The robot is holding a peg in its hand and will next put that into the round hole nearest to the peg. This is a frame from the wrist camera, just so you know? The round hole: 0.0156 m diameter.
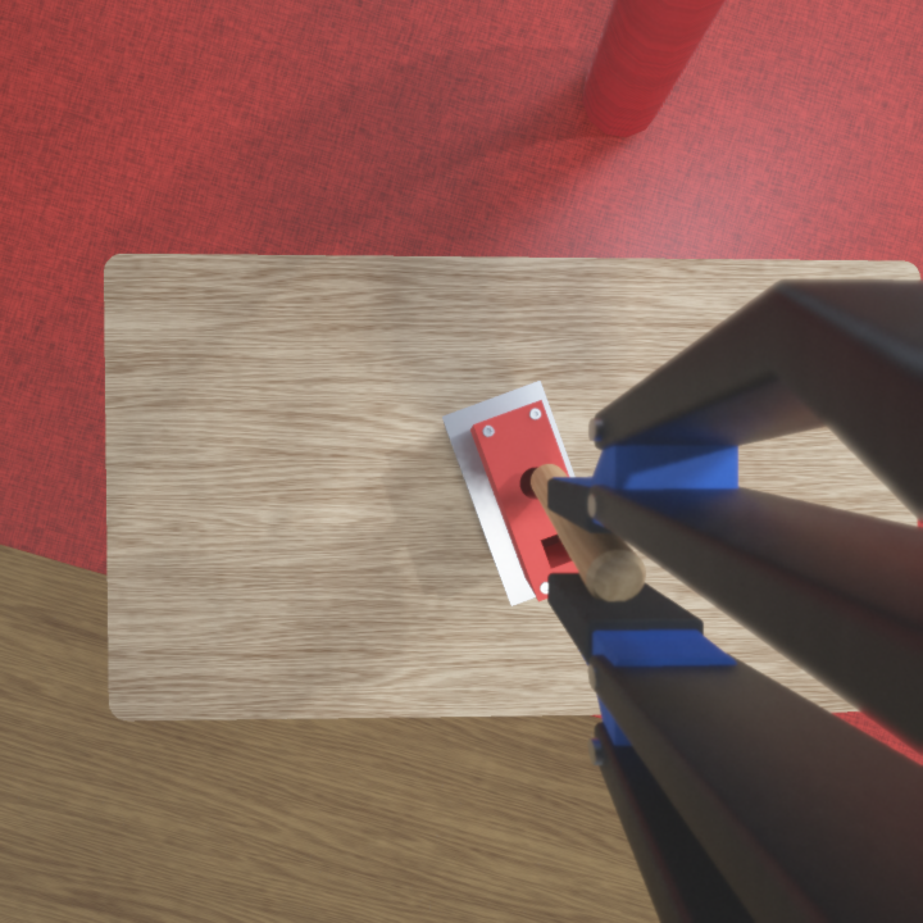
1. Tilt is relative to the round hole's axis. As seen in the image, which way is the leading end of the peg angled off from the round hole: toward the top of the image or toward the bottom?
top

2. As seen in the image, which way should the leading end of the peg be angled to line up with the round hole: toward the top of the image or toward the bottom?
bottom

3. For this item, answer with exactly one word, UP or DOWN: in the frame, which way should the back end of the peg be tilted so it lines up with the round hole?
UP

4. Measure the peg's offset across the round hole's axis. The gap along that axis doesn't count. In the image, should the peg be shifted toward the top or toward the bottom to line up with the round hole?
Toward the bottom

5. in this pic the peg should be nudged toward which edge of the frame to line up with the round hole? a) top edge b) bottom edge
b

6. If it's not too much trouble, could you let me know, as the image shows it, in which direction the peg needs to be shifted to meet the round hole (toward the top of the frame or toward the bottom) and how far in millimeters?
Toward the bottom of the frame, 2.6 mm

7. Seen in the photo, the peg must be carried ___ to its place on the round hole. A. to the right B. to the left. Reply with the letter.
B

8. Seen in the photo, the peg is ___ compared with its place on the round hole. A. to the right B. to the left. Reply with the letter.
A
